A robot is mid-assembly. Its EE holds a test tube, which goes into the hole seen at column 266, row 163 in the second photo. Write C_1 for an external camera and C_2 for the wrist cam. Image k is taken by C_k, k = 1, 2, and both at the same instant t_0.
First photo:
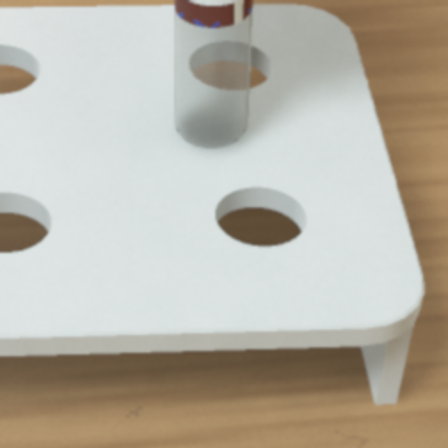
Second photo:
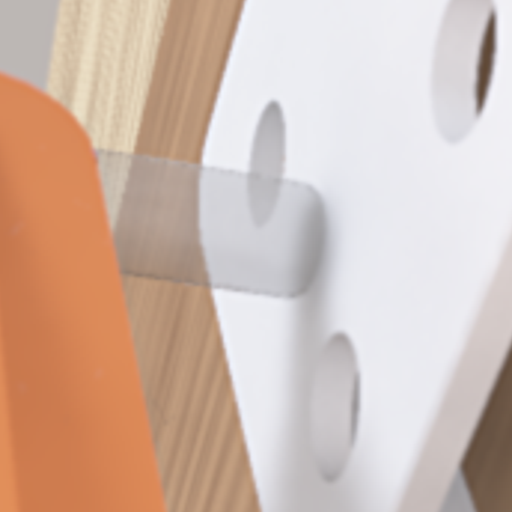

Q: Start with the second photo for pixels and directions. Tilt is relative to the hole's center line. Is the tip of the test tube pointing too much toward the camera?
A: No
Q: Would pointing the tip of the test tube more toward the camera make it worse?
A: No
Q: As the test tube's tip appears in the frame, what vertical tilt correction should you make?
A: Tip tilted up
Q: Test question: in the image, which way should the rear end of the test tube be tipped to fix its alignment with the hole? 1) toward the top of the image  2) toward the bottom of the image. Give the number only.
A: 2
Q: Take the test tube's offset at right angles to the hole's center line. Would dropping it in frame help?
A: No
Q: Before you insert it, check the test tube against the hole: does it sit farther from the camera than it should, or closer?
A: Closer
